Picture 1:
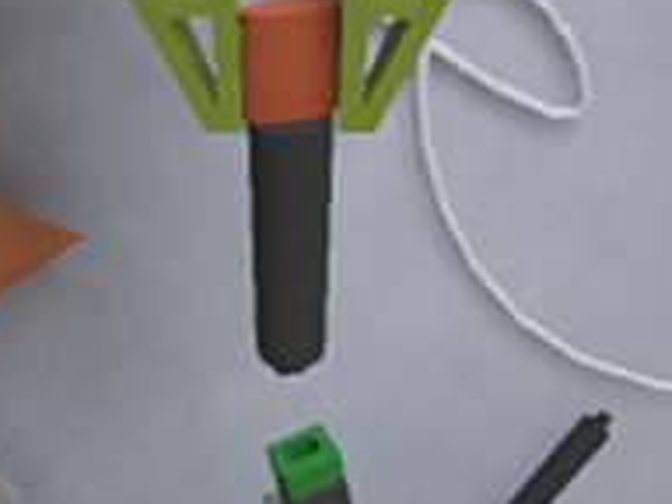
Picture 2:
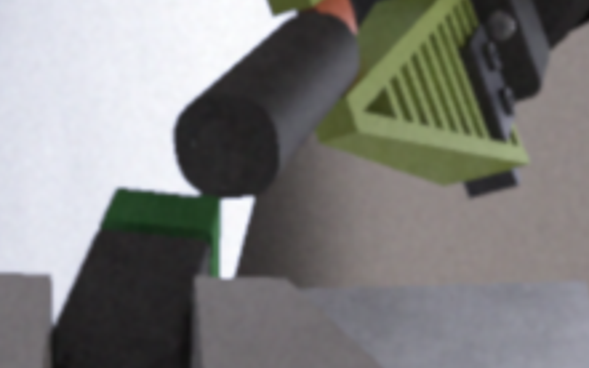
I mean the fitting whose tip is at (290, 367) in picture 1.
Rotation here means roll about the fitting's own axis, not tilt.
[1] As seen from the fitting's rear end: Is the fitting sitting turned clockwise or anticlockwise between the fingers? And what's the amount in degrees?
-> anticlockwise, 14°
